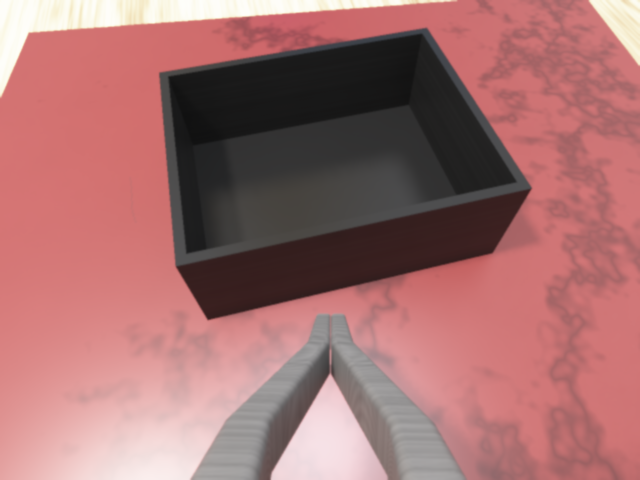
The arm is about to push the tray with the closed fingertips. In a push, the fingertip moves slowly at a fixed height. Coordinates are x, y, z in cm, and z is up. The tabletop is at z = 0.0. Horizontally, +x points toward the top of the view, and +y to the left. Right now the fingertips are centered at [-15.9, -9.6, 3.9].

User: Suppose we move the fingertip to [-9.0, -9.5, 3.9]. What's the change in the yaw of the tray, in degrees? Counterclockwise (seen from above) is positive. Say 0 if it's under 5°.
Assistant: 0

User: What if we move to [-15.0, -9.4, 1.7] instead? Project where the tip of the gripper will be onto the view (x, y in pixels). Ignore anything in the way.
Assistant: [326, 329]

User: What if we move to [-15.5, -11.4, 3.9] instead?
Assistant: [386, 319]

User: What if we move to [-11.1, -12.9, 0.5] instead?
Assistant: [402, 257]

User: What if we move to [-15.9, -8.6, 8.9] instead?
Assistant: [288, 252]
